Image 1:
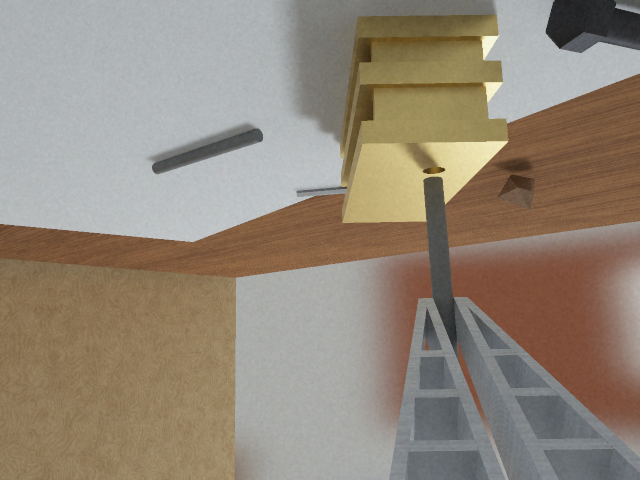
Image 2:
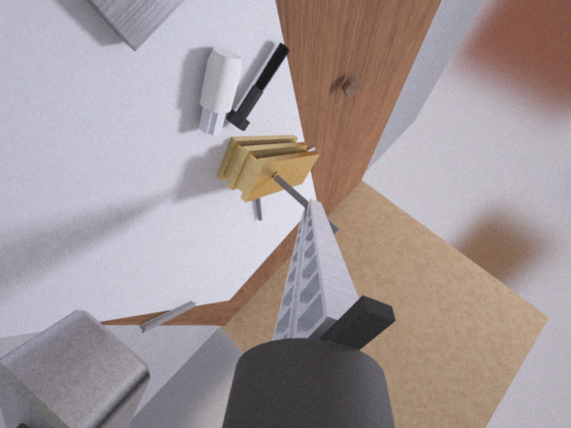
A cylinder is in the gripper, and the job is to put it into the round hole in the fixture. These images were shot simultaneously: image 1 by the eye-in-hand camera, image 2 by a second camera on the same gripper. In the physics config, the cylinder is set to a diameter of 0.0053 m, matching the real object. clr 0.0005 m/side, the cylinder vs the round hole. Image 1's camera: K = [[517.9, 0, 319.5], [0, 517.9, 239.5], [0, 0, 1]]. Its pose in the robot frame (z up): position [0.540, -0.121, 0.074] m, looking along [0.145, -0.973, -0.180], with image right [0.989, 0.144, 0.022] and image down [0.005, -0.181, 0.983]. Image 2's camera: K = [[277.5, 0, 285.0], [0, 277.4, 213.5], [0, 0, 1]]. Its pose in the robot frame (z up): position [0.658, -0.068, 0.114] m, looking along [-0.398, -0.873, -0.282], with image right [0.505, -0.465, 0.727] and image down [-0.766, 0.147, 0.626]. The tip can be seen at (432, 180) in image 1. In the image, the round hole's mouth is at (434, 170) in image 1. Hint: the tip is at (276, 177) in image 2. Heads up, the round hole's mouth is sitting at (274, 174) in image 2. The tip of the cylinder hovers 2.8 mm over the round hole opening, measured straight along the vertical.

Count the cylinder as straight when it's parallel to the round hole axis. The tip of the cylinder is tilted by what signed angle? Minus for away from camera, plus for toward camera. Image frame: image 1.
-4.8°
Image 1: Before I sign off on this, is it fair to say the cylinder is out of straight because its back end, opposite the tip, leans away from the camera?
No
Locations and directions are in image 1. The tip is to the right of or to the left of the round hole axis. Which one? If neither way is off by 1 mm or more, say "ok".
ok
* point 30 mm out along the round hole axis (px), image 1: (440, 278)
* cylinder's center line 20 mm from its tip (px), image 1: (438, 250)
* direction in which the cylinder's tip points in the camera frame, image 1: [-0.02, -0.96, 0.26]
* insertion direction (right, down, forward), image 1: [-0.02, -0.98, 0.18]
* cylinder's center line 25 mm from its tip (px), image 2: (299, 198)
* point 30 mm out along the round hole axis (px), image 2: (303, 198)
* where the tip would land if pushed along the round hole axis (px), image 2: (273, 175)
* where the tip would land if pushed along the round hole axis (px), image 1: (432, 170)
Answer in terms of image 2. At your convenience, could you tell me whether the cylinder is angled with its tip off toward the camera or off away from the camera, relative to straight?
Away
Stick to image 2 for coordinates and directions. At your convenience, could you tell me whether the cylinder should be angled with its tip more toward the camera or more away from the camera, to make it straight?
Toward
